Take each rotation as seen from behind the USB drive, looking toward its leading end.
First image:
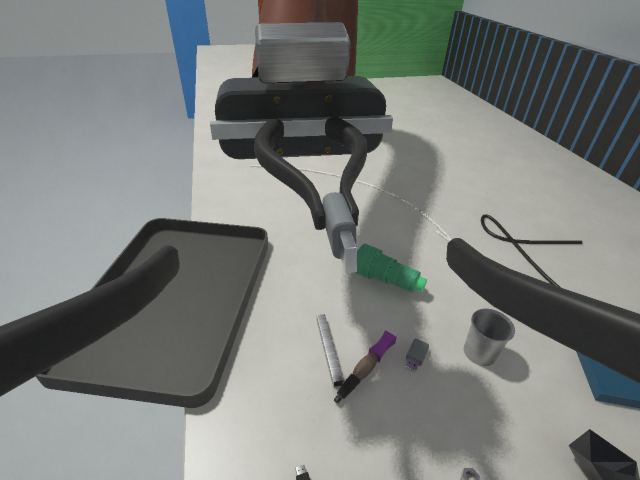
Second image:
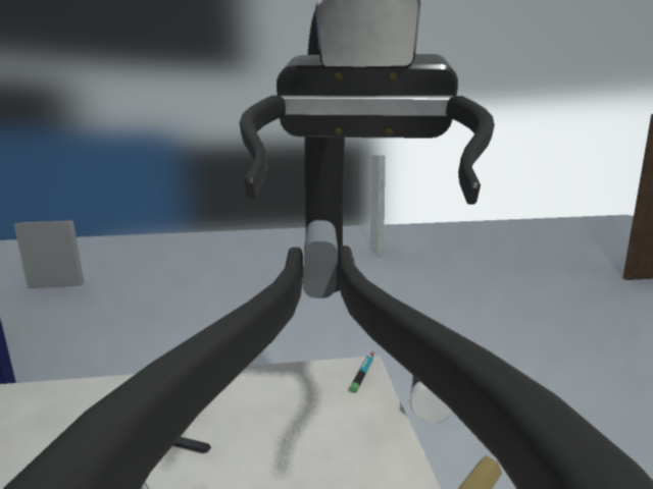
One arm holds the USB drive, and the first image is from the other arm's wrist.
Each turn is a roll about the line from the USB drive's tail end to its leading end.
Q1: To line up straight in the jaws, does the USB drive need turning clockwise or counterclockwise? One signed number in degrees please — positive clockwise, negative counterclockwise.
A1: -4
